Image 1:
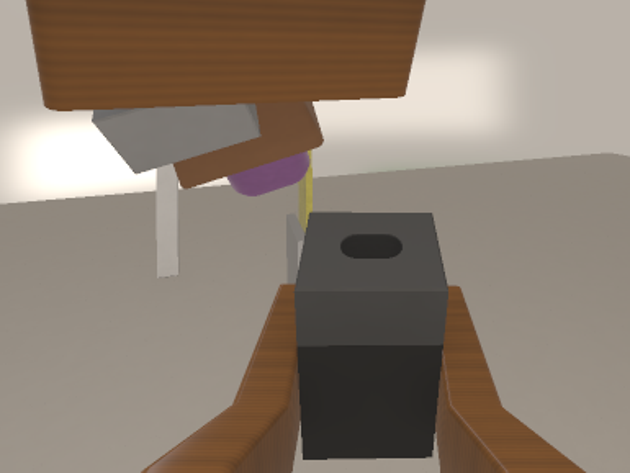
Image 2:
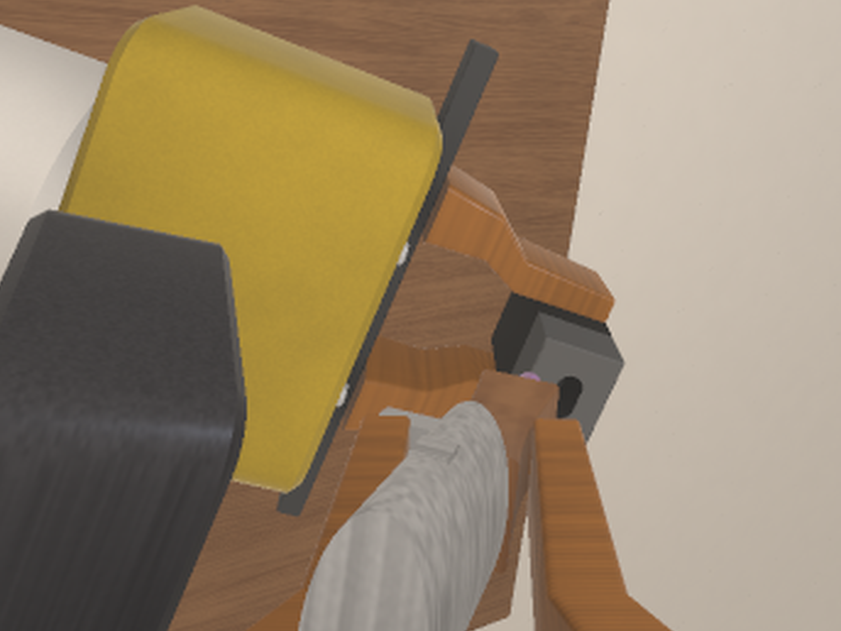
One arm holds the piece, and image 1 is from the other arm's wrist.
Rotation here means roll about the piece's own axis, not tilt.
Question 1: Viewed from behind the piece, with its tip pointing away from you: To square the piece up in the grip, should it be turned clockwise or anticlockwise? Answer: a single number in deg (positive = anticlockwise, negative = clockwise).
5
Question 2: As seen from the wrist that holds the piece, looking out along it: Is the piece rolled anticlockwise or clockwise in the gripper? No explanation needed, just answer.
clockwise
